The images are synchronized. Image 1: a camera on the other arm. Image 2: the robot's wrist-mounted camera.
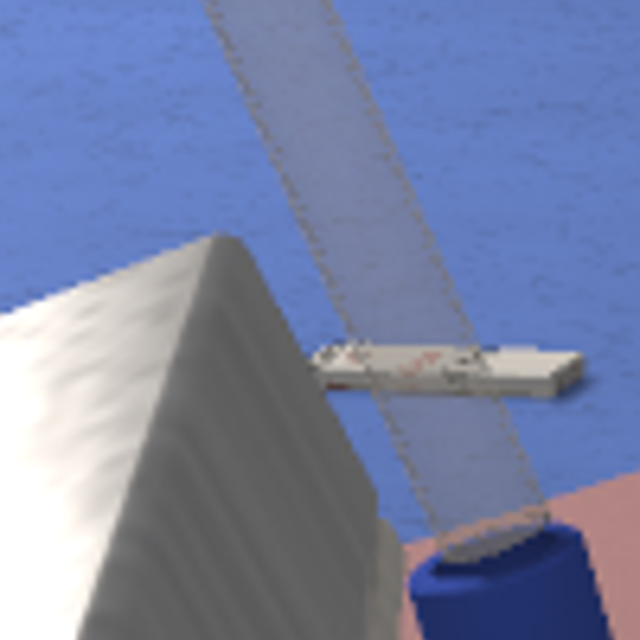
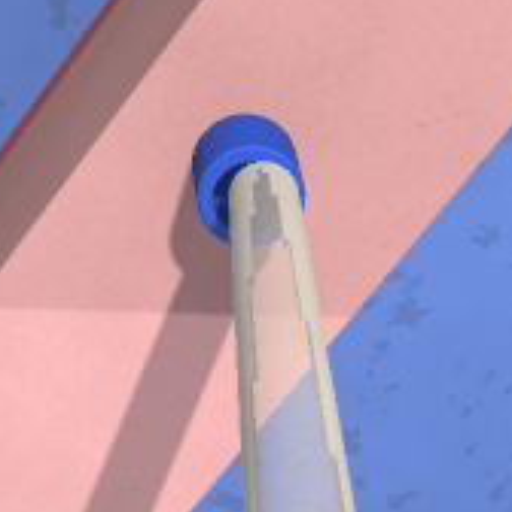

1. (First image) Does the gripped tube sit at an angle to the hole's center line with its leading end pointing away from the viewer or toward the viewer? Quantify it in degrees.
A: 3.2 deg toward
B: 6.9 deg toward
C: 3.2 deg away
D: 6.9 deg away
A
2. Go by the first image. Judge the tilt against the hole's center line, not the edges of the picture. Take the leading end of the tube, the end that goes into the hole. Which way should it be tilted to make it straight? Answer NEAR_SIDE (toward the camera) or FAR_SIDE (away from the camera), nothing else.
FAR_SIDE
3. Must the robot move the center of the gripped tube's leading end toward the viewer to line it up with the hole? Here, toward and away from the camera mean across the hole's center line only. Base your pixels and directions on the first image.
Yes
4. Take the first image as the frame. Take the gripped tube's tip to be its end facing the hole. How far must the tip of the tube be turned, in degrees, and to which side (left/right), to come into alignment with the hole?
6.8 degrees, left
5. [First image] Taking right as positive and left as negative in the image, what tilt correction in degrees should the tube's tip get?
-6.8°
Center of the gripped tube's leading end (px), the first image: x=498, y=538
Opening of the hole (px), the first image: x=493, y=554
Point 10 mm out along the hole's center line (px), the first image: x=454, y=422
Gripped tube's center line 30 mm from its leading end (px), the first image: x=330, y=147
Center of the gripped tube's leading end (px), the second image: x=263, y=195
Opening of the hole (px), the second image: x=251, y=198
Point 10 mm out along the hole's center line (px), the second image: x=258, y=231
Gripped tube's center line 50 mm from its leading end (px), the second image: x=279, y=336
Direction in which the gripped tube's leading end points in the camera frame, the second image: [-0.07, -0.37, 0.93]
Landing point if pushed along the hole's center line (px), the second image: x=263, y=193
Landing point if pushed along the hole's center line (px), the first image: x=501, y=547
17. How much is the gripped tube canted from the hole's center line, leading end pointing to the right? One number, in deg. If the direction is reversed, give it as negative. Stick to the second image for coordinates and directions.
1.6
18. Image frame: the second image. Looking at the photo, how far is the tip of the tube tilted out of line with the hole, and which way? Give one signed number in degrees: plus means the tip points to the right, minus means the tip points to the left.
1.6°
